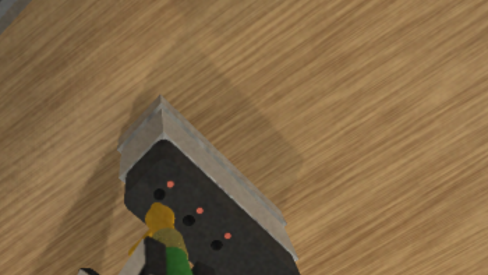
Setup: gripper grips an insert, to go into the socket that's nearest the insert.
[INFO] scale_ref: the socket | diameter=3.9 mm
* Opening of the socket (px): [159, 194]
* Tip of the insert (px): [156, 207]
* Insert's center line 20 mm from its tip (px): [164, 236]
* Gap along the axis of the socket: 11.4 mm
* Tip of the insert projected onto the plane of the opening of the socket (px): [156, 192]
